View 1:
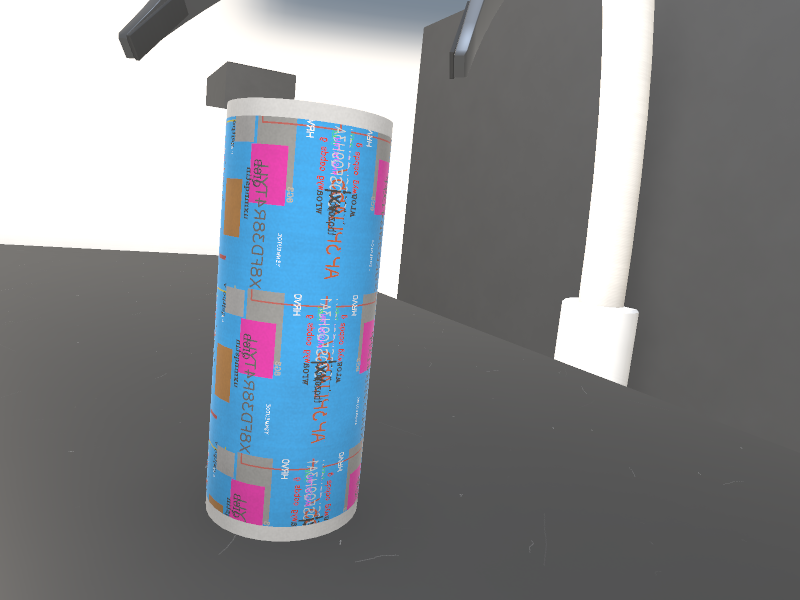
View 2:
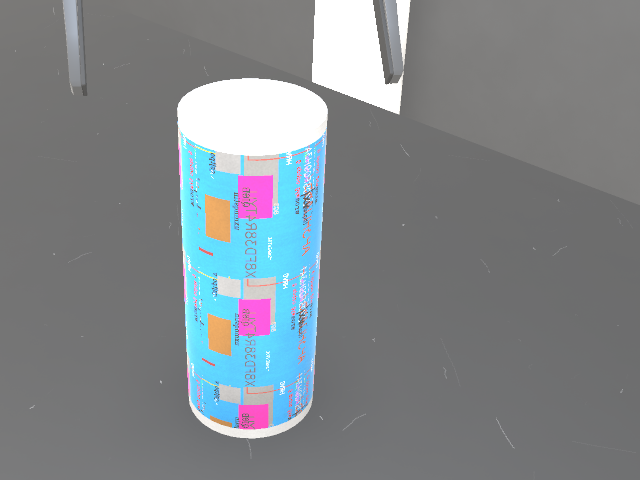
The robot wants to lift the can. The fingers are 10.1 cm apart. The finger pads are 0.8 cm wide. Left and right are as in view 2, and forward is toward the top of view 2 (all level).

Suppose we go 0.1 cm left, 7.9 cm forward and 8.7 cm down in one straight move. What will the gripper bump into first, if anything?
Nothing
